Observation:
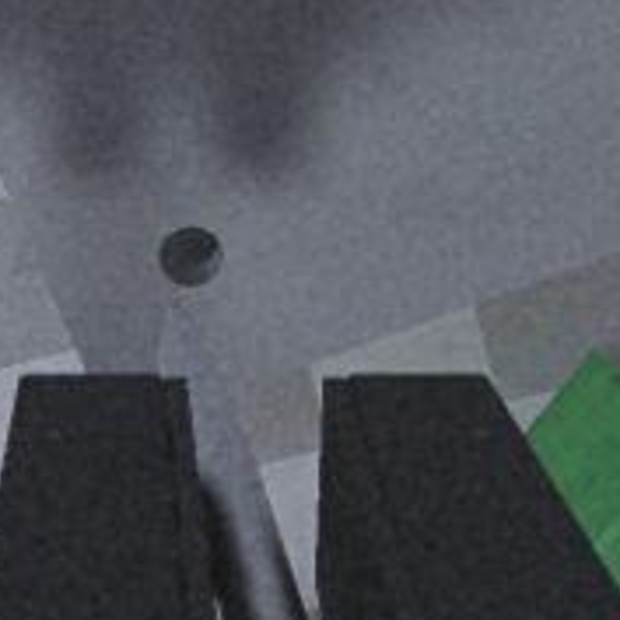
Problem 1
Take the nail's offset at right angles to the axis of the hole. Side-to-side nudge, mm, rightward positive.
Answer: 1.8 mm
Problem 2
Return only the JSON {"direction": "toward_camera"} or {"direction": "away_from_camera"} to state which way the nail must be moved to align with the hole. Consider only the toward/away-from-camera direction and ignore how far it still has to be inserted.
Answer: {"direction": "away_from_camera"}
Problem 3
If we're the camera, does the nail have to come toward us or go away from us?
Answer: away from us
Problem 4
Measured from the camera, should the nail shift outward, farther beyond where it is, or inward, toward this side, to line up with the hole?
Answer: Outward
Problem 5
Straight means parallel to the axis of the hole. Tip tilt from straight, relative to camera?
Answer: 2° toward the camera.
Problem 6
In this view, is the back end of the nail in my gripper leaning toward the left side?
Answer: No
